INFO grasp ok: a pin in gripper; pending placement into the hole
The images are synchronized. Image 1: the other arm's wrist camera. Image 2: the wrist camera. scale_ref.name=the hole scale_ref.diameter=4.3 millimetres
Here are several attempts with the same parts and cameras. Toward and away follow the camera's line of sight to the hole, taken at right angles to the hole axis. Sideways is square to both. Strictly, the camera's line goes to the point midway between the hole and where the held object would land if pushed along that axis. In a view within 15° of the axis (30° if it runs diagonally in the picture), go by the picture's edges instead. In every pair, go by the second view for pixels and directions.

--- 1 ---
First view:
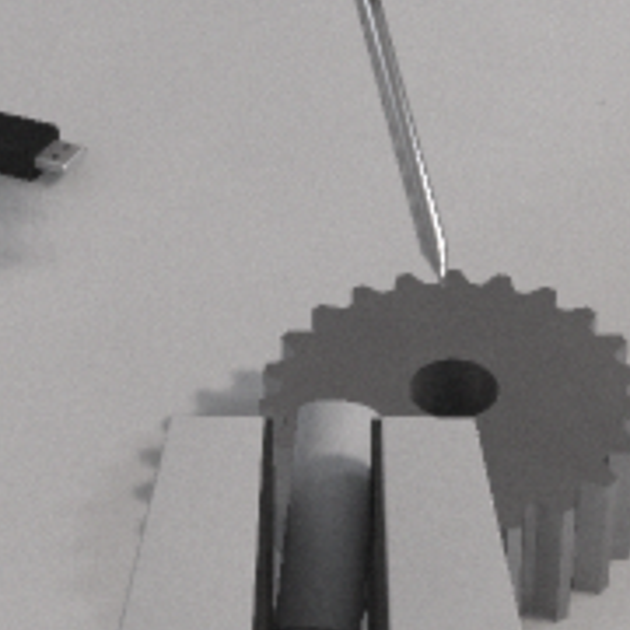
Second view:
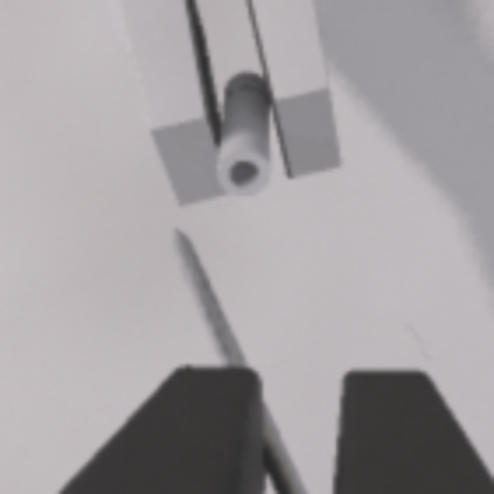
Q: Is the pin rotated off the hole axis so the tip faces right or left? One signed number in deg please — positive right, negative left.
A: -17.1
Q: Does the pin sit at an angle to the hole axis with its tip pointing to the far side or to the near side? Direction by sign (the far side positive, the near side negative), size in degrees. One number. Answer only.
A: +2.8
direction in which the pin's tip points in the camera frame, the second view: [-0.38, -0.33, 0.86]
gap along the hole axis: 13.2 mm

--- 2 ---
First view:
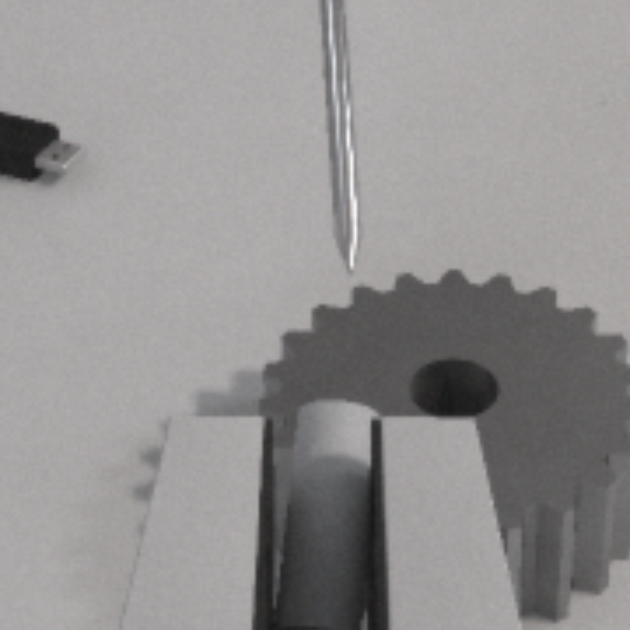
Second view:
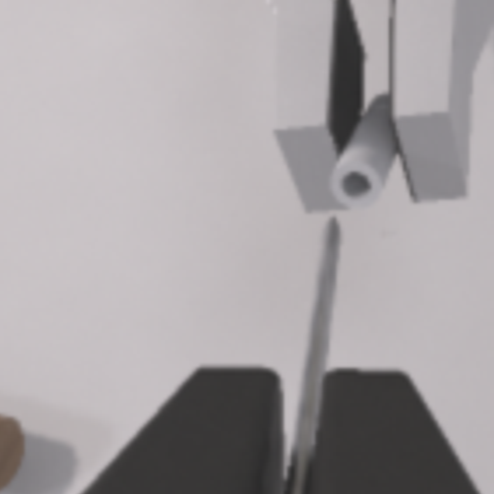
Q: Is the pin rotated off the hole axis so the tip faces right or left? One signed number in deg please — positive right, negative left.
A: -10.0
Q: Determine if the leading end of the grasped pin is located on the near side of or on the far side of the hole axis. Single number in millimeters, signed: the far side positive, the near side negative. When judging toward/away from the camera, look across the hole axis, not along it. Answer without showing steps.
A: -1.9
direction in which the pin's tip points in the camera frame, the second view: [0.04, -0.36, 0.93]
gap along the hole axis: 13.1 mm

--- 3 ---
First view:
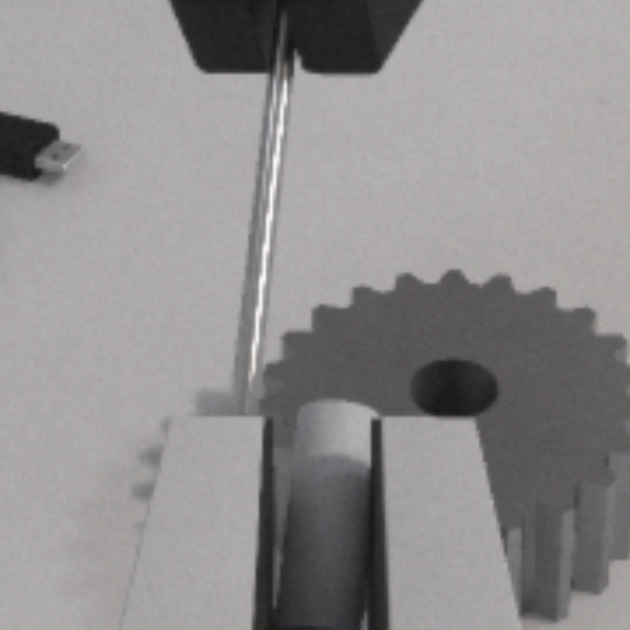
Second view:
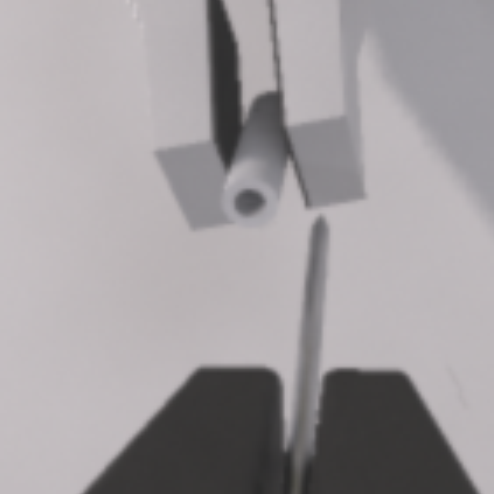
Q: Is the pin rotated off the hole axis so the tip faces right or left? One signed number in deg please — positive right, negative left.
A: -1.5
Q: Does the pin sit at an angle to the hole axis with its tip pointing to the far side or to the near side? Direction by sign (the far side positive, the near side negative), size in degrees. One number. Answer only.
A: 0.0
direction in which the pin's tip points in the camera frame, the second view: [0.01, -0.36, 0.93]
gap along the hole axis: 0.2 mm

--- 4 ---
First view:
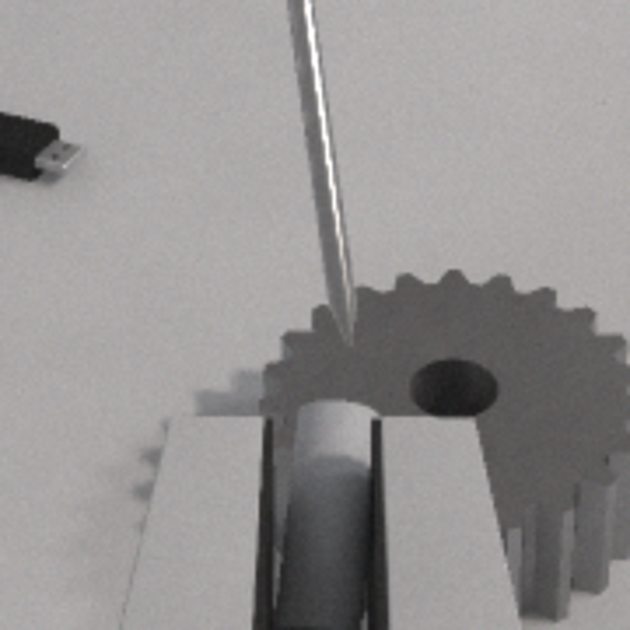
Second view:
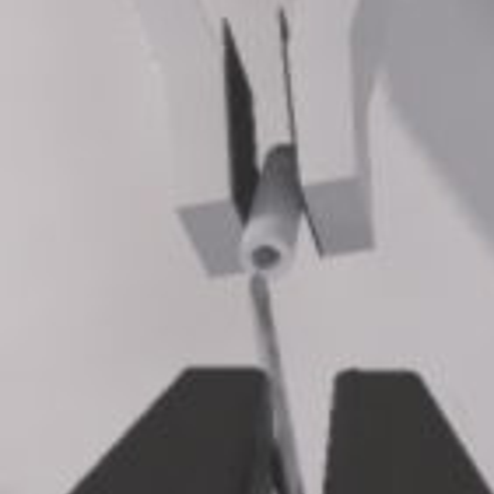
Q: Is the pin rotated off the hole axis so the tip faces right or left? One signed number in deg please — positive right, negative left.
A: -8.9
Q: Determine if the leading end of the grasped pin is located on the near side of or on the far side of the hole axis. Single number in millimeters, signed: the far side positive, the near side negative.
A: -1.8
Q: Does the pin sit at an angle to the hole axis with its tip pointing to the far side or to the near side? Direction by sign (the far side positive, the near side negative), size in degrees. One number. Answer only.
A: +14.0
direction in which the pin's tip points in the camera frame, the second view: [-0.17, -0.17, 0.97]
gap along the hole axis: 6.0 mm

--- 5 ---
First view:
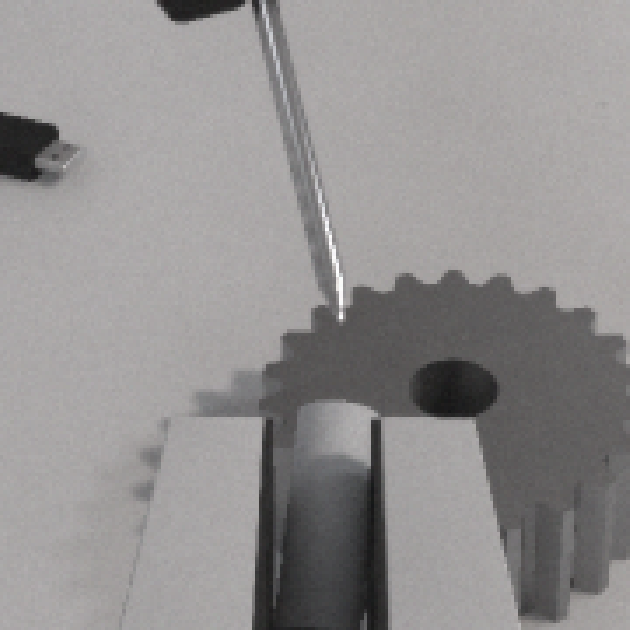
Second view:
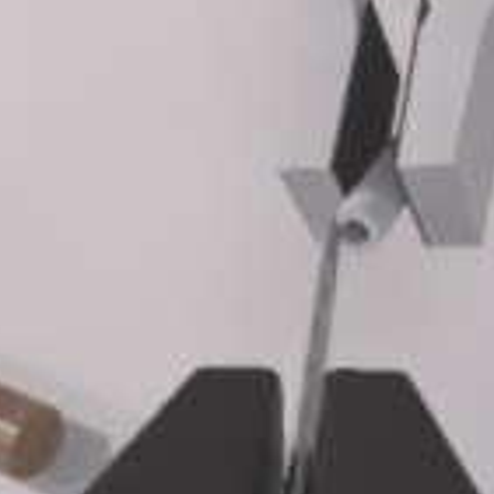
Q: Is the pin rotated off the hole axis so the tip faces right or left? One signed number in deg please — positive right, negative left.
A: -15.6
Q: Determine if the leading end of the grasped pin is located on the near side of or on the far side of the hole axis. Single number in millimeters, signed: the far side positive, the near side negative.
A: -5.2
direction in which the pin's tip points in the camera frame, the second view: [0.04, -0.36, 0.93]
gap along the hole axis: 6.3 mm

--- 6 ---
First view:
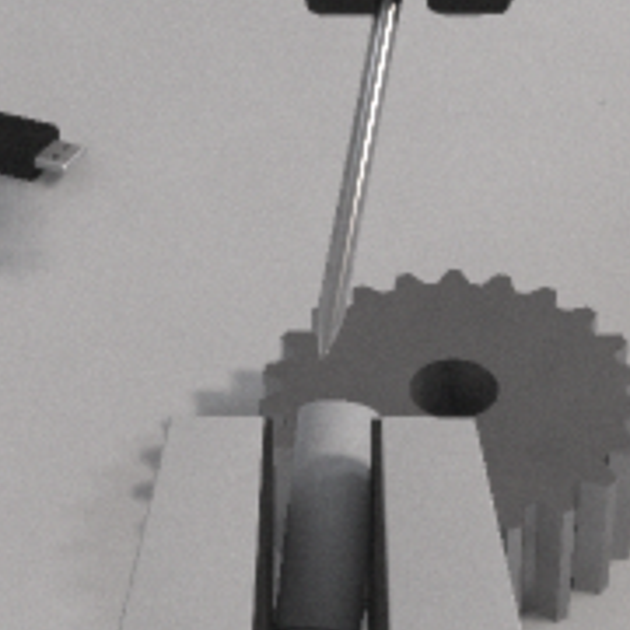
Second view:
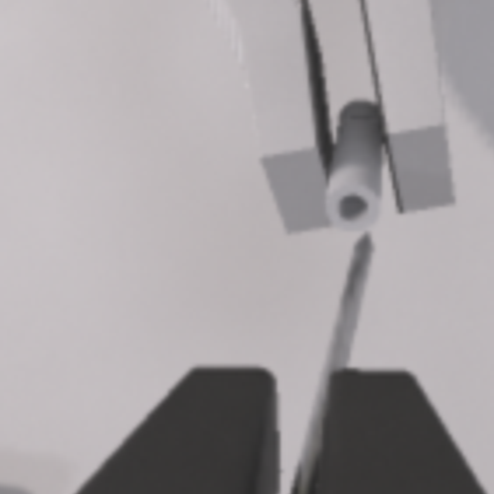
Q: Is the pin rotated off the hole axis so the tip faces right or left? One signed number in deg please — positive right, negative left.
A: +5.0
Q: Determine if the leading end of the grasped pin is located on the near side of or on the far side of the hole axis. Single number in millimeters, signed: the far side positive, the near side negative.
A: 0.0
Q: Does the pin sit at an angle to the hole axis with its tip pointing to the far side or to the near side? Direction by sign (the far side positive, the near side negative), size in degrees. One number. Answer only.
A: +2.7
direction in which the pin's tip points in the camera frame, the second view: [0.12, -0.30, 0.94]
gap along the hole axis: 5.6 mm
